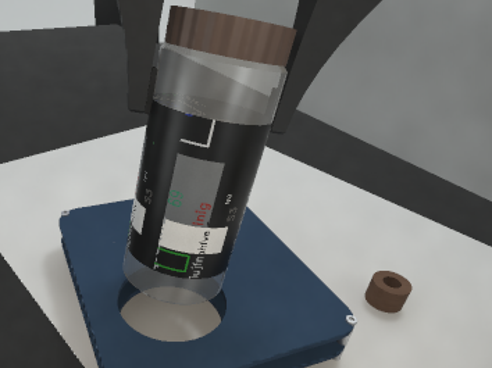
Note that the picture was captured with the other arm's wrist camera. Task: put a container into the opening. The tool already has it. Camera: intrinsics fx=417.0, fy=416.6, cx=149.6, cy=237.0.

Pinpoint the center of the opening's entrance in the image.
[171, 298]
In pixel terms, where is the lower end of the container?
[171, 276]
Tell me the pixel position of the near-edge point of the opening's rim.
[168, 341]
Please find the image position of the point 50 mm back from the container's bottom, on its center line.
[194, 180]
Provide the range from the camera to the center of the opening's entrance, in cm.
20.7 cm
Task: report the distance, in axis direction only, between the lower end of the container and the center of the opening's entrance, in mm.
9.1 mm
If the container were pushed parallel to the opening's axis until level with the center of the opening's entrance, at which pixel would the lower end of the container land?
[170, 289]
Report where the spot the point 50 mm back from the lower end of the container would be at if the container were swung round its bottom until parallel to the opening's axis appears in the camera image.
[177, 186]
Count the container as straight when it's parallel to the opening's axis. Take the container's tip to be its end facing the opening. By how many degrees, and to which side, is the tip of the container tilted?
8° to the left
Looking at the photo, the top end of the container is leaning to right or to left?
right
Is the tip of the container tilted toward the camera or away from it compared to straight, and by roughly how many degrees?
Toward the camera, 9°
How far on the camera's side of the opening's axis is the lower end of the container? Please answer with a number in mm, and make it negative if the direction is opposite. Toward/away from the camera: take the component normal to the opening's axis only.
-6.1
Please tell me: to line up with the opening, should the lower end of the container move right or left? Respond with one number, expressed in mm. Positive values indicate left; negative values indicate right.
-0.8
